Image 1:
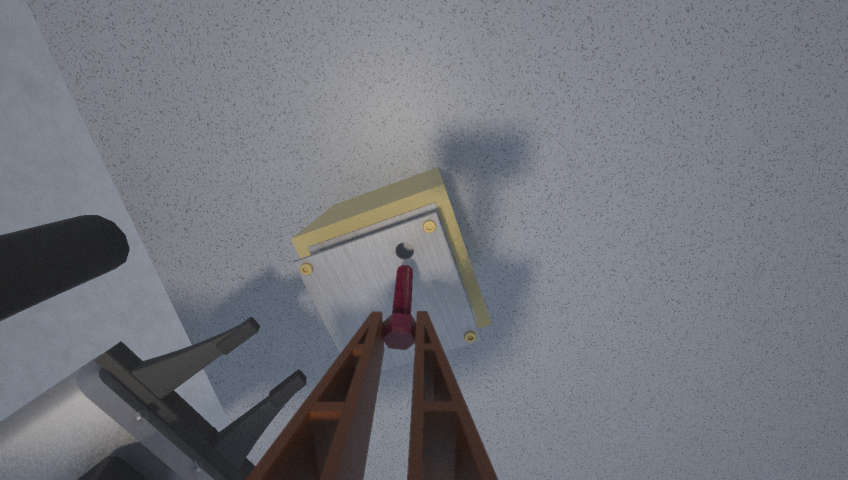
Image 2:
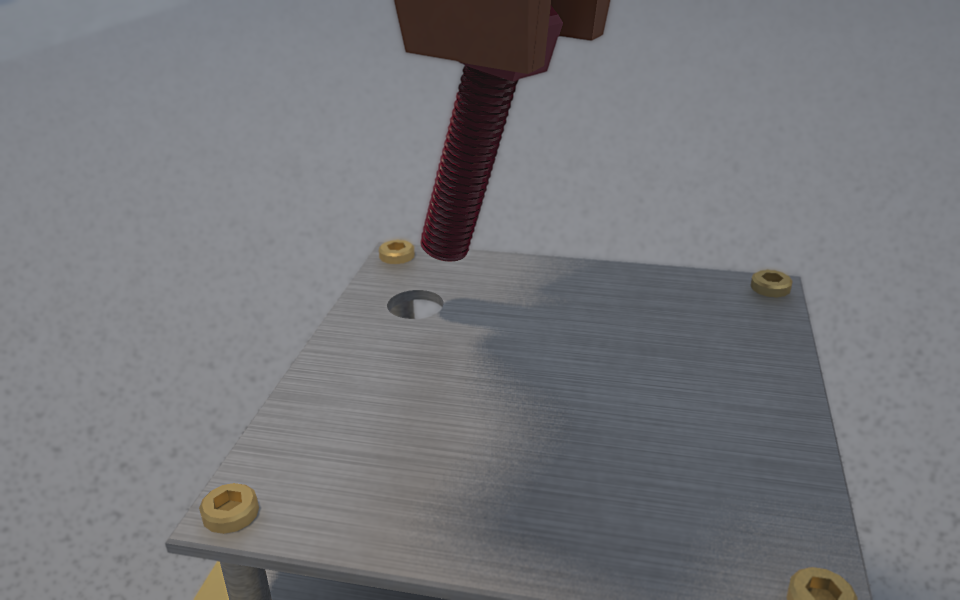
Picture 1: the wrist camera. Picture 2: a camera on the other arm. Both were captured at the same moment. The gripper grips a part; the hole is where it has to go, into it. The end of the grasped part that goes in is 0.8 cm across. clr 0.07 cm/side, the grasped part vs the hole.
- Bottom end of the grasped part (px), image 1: [405, 270]
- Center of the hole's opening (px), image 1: [404, 251]
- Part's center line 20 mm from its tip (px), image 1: [402, 301]
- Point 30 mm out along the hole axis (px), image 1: [400, 274]
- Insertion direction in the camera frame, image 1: [0.01, -0.30, 0.95]
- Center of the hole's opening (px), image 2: [415, 304]
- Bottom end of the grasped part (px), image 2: [443, 247]
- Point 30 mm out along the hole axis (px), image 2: [403, 130]
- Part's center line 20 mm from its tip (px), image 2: [473, 136]
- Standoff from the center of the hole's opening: 11.7 mm
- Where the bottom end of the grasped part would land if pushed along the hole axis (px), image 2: [446, 311]
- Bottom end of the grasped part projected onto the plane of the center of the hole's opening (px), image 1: [406, 261]
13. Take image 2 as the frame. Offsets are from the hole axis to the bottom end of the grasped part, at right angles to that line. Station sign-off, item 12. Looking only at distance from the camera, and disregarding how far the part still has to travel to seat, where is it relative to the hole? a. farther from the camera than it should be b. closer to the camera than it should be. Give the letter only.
b
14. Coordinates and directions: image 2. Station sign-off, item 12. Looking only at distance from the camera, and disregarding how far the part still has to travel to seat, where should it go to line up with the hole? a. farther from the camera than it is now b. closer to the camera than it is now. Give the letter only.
a
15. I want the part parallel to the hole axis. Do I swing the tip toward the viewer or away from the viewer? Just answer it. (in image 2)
Toward
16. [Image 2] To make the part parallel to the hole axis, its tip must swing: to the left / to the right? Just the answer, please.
Right
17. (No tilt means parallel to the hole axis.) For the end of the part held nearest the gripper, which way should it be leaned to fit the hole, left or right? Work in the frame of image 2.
left
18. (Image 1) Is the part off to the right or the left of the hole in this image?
The right
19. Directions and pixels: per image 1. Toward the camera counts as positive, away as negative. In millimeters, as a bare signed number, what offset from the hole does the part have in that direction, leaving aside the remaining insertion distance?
-5.6
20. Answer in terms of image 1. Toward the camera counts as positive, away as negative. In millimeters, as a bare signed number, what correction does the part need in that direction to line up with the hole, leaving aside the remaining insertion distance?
5.6
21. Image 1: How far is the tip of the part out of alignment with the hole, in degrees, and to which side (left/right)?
3 degrees, left
